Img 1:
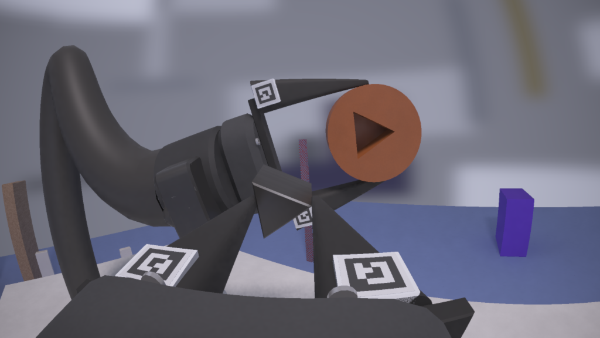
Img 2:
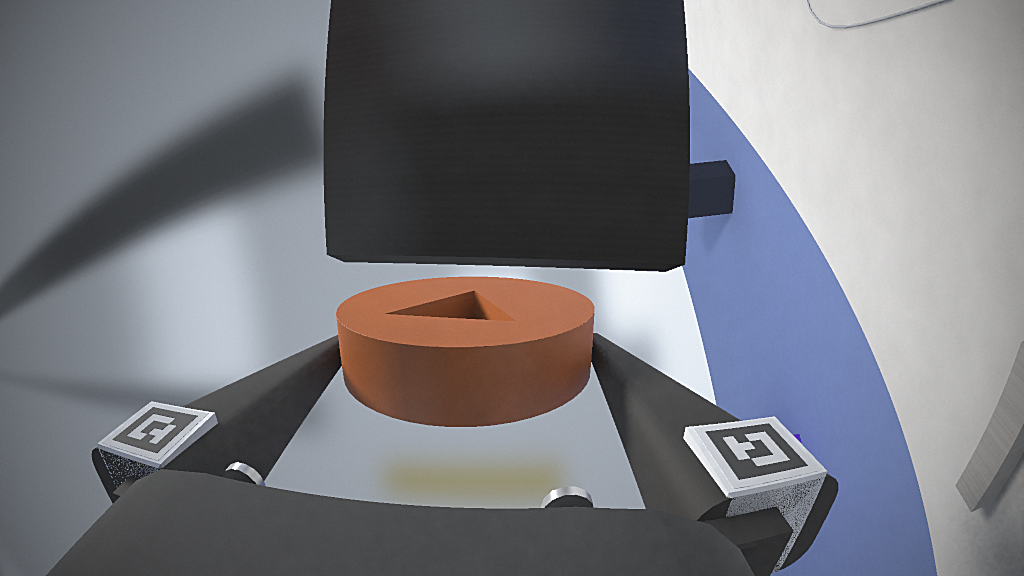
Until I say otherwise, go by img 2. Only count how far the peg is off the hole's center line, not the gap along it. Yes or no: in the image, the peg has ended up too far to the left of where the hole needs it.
No
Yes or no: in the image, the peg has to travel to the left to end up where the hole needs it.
Yes
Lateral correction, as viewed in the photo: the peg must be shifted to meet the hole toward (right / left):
Left
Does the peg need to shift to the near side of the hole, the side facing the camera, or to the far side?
far
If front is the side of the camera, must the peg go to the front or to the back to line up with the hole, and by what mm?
To the back, 64.3 mm.
